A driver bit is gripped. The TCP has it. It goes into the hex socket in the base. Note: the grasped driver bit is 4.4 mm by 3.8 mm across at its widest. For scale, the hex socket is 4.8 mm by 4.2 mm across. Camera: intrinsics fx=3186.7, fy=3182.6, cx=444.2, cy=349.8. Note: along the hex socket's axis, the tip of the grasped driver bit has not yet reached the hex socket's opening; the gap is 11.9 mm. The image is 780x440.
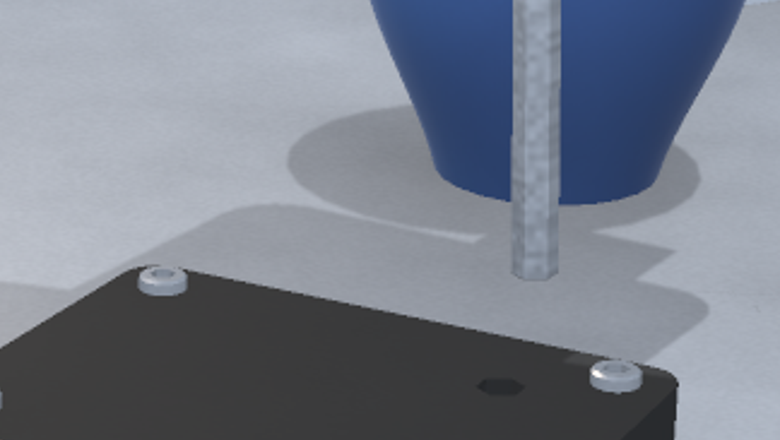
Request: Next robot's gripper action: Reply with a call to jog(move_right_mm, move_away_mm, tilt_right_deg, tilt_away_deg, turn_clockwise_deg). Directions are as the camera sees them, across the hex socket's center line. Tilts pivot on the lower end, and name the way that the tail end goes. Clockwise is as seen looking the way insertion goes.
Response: jog(-2.7, 1.2, 2, -5, -4)

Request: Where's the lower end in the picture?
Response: (534, 275)

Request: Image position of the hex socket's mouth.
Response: (500, 386)

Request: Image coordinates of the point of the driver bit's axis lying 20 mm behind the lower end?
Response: (536, 64)

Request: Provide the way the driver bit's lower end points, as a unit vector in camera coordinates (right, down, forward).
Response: [0.00, 0.95, 0.30]

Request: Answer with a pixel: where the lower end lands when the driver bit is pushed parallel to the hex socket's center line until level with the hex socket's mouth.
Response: (528, 393)

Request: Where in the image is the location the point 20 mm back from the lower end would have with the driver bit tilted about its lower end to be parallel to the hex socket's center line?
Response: (545, 69)
